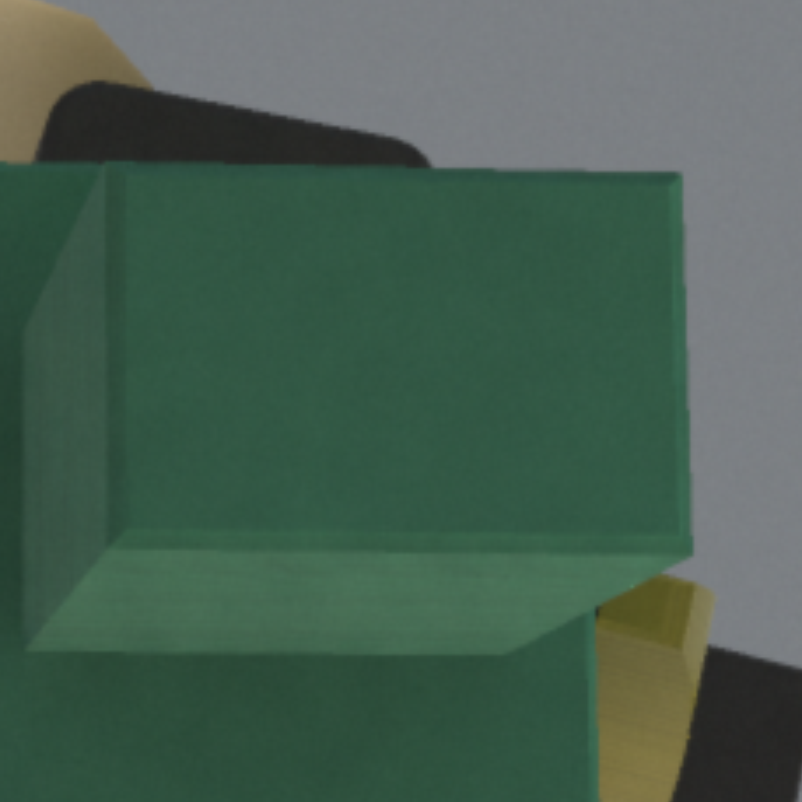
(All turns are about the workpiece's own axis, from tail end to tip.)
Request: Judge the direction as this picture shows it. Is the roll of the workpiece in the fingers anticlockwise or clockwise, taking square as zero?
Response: anticlockwise
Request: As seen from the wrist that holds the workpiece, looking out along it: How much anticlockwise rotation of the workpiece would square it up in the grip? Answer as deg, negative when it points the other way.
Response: 14.0
